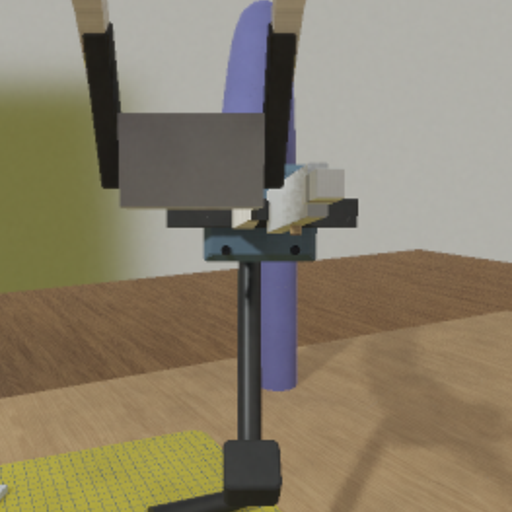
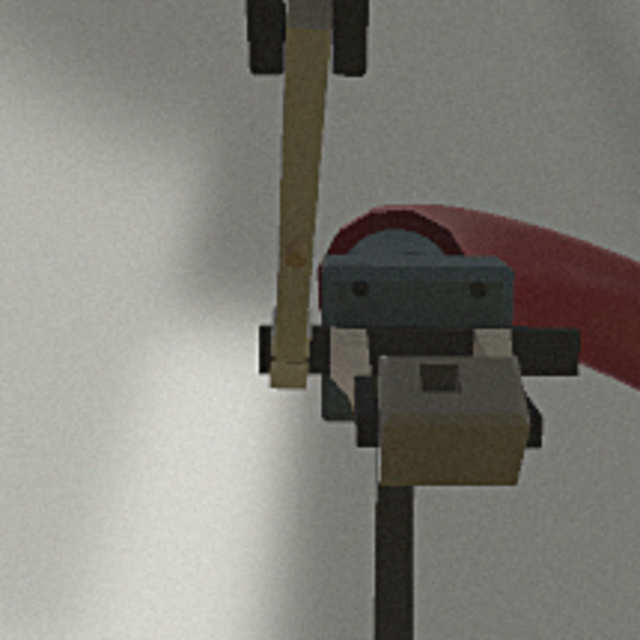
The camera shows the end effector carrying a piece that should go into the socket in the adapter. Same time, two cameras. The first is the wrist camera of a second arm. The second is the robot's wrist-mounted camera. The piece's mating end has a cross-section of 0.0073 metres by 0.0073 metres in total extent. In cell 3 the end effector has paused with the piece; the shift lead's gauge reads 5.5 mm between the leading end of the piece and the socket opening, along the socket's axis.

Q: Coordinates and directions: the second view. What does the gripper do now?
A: Tilt the piece's back end 4 degrees to the left and 4 degrees away from the viewer, pivoting on its leading end. Shift the piece 3.08 cm to the right and 0.62 cm away from the viewer. Then slide it straight in.
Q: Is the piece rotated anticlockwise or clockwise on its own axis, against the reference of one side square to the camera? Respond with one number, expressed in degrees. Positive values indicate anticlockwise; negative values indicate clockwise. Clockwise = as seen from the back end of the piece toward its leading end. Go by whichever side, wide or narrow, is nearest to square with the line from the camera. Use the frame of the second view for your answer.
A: 0
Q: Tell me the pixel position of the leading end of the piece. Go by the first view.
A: [330, 183]
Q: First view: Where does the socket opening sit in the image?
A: [204, 162]
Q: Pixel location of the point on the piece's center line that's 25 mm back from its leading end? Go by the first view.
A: [308, 194]
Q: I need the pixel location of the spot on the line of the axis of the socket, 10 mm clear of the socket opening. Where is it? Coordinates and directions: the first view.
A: [205, 166]
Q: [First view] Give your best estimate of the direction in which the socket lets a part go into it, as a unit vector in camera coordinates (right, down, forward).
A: [0.00, 0.14, -0.99]
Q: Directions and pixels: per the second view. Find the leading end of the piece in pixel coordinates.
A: [288, 375]
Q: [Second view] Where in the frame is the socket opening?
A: [440, 378]
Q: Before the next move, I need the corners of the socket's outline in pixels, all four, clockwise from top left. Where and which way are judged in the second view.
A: [419, 363], [458, 363], [461, 393], [421, 393]
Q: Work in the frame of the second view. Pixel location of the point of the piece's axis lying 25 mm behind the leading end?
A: [293, 290]
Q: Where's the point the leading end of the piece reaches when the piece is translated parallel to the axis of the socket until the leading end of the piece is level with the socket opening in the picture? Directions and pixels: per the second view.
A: [289, 393]
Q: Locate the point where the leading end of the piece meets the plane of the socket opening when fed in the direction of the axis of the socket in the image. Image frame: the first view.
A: [335, 181]
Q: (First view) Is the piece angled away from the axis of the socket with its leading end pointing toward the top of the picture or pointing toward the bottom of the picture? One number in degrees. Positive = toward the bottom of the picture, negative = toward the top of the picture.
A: -4
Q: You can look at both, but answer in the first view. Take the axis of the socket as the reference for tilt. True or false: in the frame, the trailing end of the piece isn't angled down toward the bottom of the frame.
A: False
